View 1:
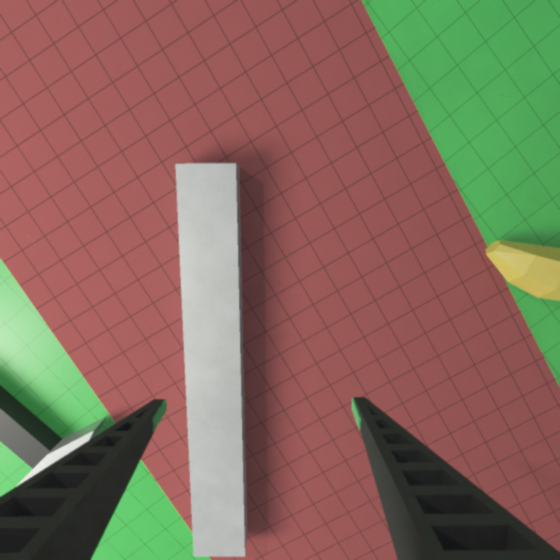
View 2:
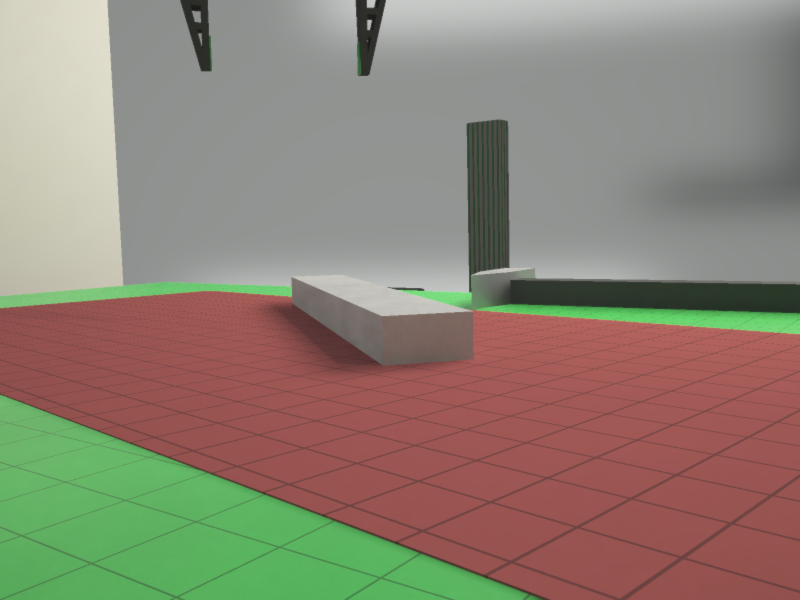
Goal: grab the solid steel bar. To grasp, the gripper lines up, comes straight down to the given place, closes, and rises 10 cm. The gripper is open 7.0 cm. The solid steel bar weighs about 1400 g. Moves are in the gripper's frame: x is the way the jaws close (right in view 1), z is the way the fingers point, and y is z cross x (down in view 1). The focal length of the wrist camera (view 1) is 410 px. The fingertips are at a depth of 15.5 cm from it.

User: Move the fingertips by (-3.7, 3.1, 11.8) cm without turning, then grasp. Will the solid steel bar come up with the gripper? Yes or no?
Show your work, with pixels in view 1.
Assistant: Open fingertips: (165, 368) and (268, 366)
Their height above the table: 0.9 cm
Way in: clear.
The fingers overlap it by 1.0 cm from their tips.
Width at the pads: 3.5 cm
Once gripped, the pads press on it head-on.
Weight: about 1400 g
Center of mass: (215, 370), 0.2 cm horizontally from the middle of where it's gripped
The pads can hold that.
Answer: Yes
